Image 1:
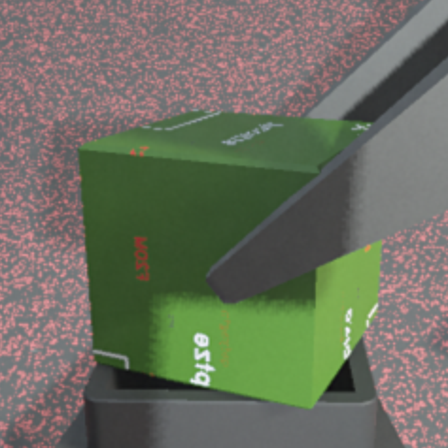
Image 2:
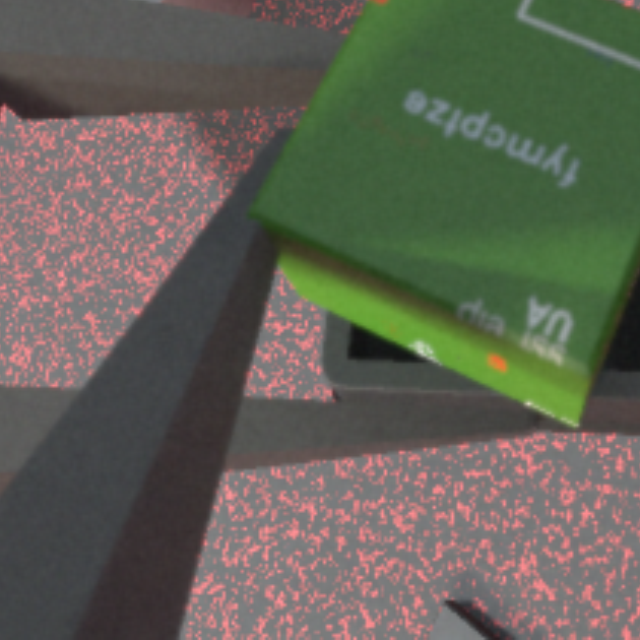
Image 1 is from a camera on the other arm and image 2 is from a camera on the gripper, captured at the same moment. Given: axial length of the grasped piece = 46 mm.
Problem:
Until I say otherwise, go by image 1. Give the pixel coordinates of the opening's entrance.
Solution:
(235, 336)
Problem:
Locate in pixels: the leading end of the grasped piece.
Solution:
(245, 339)
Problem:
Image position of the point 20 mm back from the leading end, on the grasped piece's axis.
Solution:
(245, 253)
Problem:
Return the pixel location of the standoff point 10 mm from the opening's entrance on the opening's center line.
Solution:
(235, 295)
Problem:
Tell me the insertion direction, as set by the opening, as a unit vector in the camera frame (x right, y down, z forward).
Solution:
[-0.01, 0.94, 0.35]
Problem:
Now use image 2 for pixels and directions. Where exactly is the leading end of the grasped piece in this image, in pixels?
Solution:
(499, 223)
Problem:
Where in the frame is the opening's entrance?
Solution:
(511, 210)
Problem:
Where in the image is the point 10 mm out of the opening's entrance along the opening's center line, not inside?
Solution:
(510, 192)
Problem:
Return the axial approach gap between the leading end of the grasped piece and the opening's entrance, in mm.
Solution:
0.2
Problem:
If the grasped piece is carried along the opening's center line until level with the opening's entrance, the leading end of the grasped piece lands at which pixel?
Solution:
(499, 223)
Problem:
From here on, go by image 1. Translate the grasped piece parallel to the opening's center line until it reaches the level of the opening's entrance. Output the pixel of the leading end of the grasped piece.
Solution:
(245, 340)
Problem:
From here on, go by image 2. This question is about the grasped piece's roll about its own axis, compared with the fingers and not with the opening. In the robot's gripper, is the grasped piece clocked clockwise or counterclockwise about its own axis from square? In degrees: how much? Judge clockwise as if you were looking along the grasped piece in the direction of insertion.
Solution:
21.9° clockwise
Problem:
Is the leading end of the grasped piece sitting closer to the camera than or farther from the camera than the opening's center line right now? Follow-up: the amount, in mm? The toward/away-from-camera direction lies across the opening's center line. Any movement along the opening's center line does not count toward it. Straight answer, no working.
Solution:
2.0 mm closer
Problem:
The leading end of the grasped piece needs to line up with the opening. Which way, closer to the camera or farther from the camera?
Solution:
farther
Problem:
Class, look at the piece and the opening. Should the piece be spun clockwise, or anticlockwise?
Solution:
anticlockwise
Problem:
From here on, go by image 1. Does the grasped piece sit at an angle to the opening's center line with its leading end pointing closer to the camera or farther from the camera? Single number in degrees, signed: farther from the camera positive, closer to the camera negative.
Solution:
0.0
